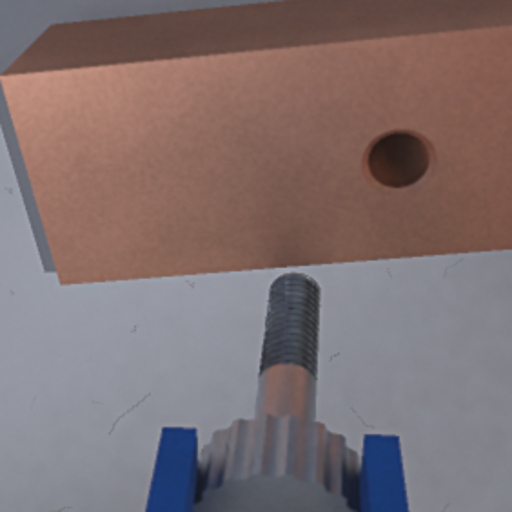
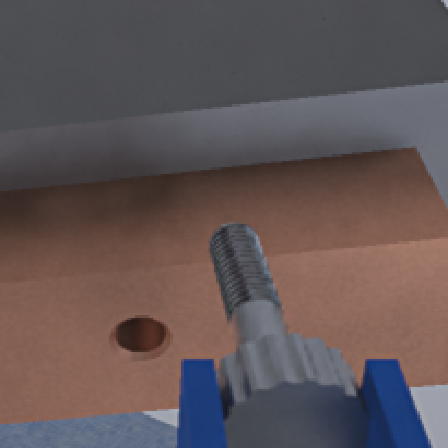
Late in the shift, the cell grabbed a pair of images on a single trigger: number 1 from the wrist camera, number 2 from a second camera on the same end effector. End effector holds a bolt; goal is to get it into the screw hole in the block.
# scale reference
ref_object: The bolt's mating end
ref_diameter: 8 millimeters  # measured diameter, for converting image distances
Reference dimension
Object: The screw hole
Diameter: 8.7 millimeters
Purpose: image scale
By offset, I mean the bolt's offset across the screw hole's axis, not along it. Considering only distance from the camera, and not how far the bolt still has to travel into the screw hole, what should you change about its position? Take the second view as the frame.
Move it farther from the camera

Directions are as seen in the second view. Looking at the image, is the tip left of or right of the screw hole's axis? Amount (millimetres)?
Right, 17 mm

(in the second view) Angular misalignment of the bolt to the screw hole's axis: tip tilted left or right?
Left

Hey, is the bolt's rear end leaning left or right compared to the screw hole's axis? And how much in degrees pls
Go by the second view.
Right, 3°

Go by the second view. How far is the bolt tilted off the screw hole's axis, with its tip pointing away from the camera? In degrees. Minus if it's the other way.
5

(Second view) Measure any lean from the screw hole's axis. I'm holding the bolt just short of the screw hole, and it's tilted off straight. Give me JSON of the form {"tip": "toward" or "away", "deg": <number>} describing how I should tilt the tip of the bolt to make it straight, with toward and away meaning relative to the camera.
{"tip": "toward", "deg": 5}
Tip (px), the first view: (295, 291)
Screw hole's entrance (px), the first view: (399, 163)
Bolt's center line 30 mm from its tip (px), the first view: (281, 453)
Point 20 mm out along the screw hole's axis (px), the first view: (418, 238)
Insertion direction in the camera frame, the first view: [0.02, -0.47, 0.88]
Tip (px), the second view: (232, 241)
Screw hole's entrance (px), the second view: (140, 339)
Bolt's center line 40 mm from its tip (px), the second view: (292, 438)
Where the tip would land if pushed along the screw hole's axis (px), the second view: (232, 239)
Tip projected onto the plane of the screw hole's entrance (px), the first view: (295, 289)
